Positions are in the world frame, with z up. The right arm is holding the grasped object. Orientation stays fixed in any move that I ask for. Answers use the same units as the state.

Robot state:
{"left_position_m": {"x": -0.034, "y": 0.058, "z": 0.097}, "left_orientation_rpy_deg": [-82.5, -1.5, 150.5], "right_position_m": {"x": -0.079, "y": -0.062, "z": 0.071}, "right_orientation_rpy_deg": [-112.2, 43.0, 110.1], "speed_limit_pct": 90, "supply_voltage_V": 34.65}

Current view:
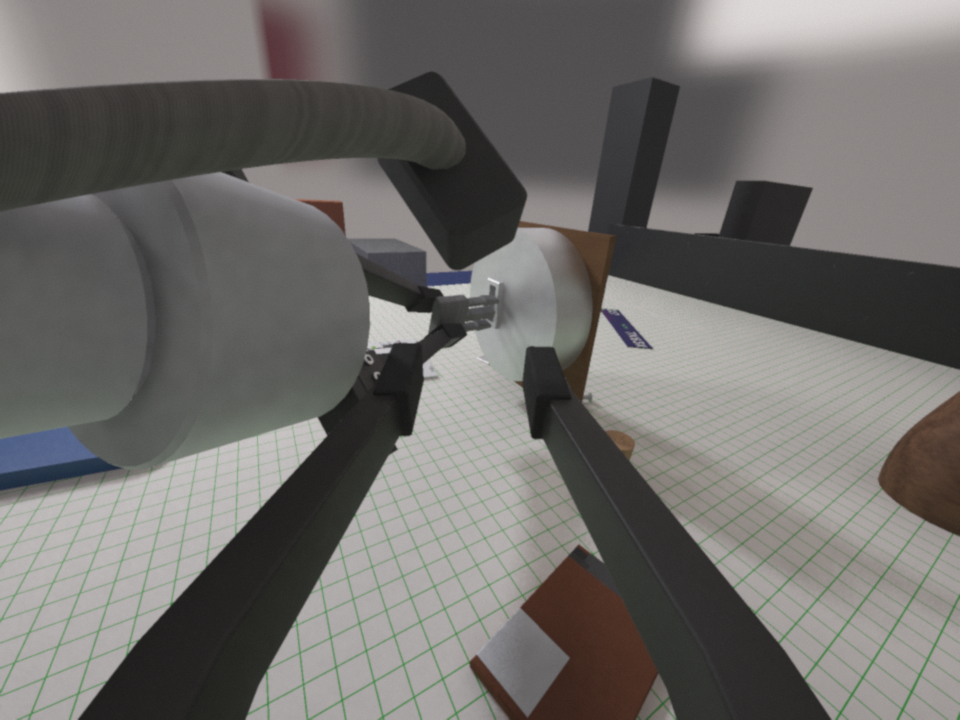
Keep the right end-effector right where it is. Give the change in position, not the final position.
{"x": 0.000, "y": 0.000, "z": 0.000}
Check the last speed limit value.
90%
